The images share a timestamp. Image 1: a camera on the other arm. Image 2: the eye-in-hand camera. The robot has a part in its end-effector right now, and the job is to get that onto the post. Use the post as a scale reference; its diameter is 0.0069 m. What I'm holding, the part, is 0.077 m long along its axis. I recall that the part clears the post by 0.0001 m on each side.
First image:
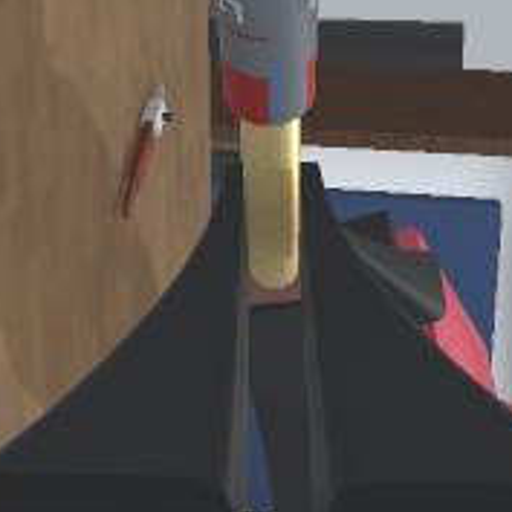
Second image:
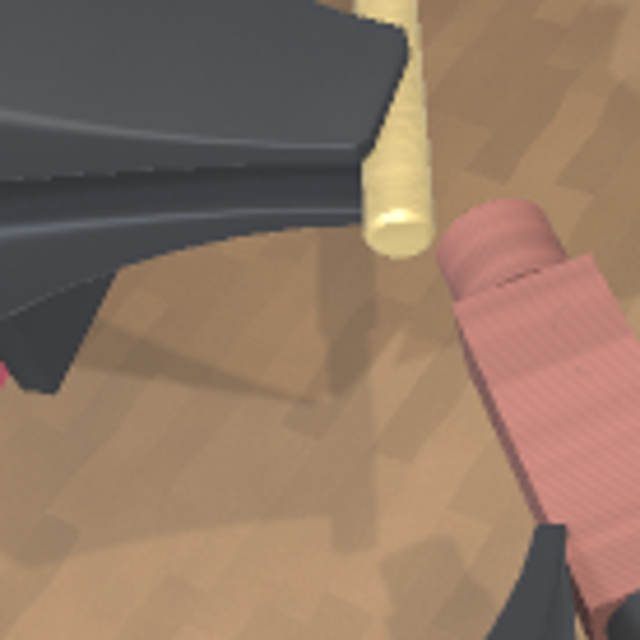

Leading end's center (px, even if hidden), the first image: (275, 220)
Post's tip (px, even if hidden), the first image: (273, 267)
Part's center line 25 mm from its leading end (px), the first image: (276, 254)
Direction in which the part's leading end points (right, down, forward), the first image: [-0.11, -0.41, -0.90]
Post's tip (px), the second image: (400, 239)
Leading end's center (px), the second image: (491, 240)
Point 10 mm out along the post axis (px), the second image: (405, 320)
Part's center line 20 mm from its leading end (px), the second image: (569, 397)
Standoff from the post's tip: 0.0021 m
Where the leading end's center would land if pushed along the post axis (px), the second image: (490, 223)
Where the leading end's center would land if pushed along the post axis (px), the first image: (275, 213)
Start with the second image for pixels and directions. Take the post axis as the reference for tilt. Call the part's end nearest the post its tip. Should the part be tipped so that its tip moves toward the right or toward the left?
Its tip should move toward the right.
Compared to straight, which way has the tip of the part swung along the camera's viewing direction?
Away from the camera
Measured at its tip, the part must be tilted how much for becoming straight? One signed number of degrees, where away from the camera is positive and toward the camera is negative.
-1.6°
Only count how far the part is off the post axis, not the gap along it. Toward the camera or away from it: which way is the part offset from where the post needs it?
Toward
